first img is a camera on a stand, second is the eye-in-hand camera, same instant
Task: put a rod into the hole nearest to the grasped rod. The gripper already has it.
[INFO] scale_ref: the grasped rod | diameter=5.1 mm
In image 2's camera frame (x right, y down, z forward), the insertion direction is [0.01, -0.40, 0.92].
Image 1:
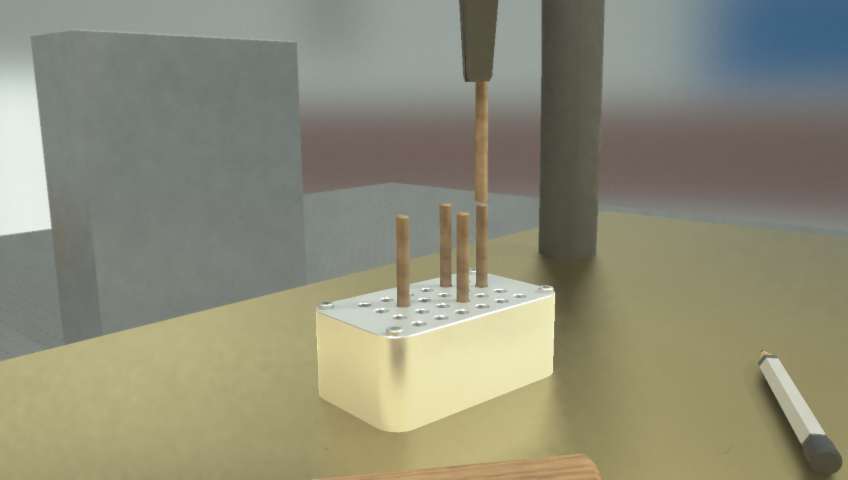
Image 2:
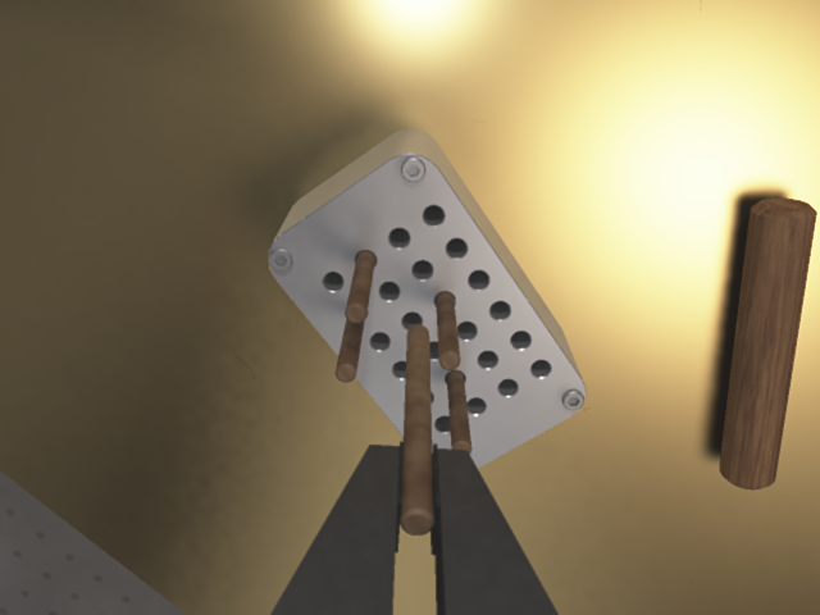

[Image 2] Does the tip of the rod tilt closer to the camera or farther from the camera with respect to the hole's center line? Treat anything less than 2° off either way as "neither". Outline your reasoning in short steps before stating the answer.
If it were straight, the rod would be seen about 25° from end-on
It's seen about 26° from end-on
Its rear end leans 26 - 25 = 1° farther from the camera, so its tip points closer to the camera
Answer: neither
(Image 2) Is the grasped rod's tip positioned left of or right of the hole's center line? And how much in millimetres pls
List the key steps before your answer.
Tip at (418, 333), hole at (422, 270)
Gap along the axis ≈ 39.5 mm
Pushed straight in, it lands at (418, 271)
Its miss has a component of 4.2 px left
Scale that way ≈ 3.65 px/mm
Offset = 4.2 / 3.65 = 1.2 mm
Answer: left, 1.2 mm
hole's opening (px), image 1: (481, 295)
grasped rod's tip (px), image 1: (481, 201)
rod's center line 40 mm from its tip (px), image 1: (481, 102)
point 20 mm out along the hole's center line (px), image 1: (482, 248)
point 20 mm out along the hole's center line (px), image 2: (422, 298)
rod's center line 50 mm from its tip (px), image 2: (417, 464)
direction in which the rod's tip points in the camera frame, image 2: [0.01, -0.40, 0.92]
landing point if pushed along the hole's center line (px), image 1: (480, 294)
